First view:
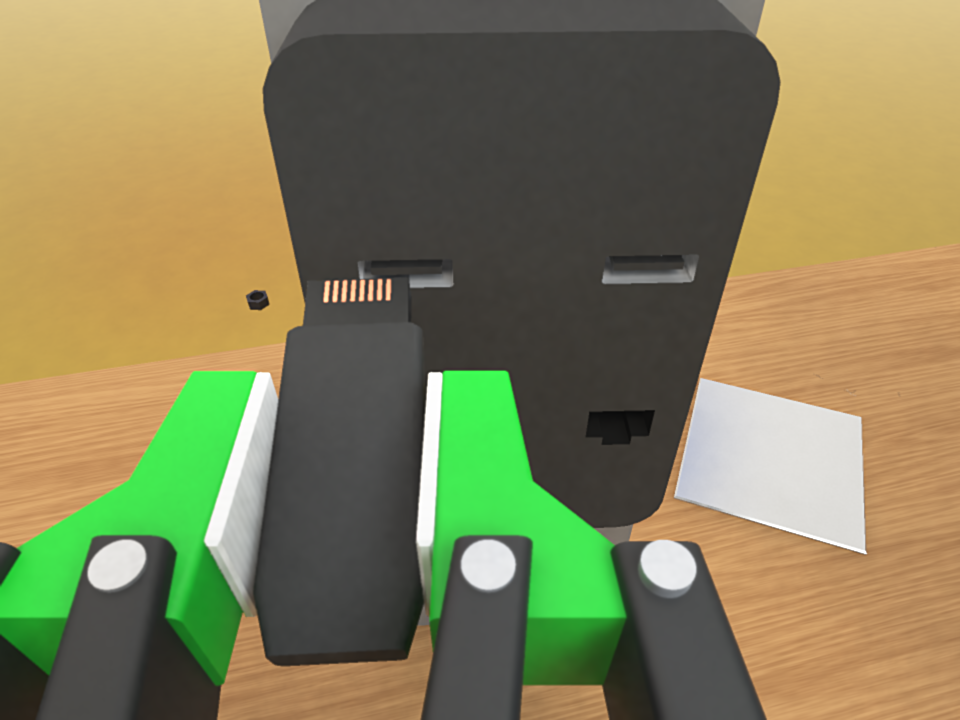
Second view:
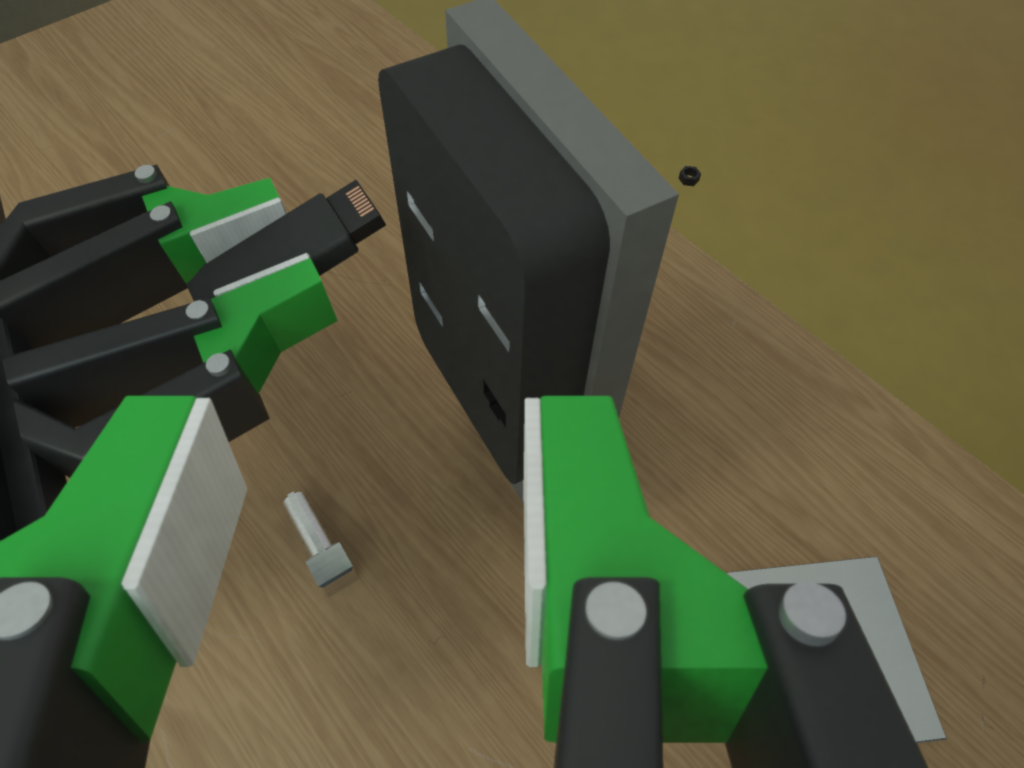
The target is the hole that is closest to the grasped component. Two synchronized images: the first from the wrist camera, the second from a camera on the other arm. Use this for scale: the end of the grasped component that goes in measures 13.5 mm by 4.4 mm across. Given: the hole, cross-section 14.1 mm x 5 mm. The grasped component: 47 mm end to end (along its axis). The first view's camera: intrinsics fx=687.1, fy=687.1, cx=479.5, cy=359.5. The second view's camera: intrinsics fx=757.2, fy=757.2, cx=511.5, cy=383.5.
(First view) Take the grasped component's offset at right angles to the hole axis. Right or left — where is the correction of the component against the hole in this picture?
Right

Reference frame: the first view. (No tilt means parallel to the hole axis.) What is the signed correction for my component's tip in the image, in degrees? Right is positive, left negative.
4°

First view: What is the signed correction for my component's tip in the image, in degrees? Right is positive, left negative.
4°

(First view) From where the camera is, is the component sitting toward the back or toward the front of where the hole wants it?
front

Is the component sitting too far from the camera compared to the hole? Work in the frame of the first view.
No

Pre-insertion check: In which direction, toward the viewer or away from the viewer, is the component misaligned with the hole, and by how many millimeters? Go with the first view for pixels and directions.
Toward the viewer, 3.4 mm

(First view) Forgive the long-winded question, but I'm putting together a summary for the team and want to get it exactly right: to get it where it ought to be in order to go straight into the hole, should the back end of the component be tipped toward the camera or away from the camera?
Toward
